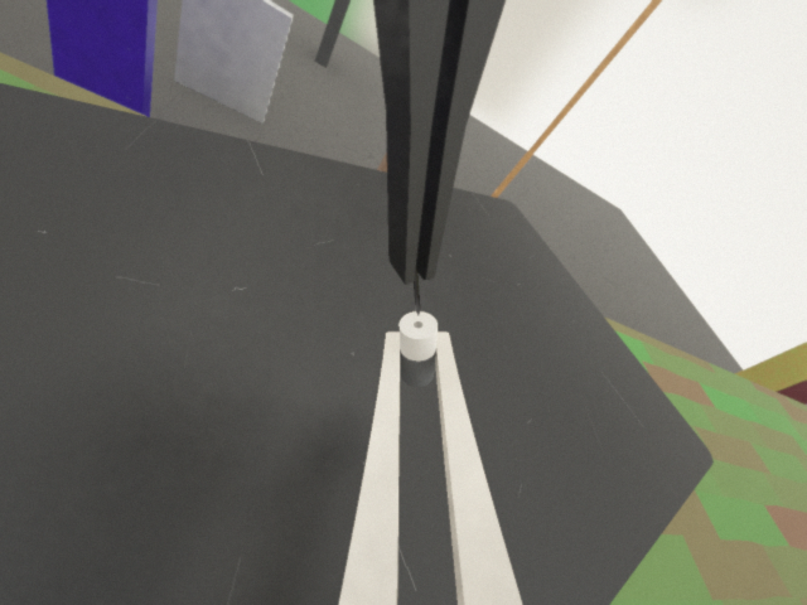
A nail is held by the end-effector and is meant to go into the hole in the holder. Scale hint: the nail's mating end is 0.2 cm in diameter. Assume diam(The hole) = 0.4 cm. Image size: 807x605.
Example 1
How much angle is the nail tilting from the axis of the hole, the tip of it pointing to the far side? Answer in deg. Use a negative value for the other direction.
+2

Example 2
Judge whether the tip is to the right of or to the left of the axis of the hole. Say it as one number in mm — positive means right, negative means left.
0

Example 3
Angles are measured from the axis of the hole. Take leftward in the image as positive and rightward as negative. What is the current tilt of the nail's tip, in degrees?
-4°

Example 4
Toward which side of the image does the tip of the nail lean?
Right

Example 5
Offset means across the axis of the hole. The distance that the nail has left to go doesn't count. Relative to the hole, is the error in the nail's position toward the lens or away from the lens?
Away from the lens

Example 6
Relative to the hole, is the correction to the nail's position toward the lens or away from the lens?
Toward the lens

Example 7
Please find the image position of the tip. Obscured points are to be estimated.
(418, 315)

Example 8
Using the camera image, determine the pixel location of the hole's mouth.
(418, 324)

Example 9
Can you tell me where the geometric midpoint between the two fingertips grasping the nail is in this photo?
(410, 272)

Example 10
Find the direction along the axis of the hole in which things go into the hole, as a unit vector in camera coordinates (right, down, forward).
[0.01, 0.74, 0.67]

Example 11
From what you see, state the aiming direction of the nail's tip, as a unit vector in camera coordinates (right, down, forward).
[0.08, 0.72, 0.69]

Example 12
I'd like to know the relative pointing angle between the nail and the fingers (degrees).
9°

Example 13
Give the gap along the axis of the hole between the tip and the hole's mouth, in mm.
4 mm

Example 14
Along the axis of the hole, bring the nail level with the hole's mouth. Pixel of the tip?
(418, 322)
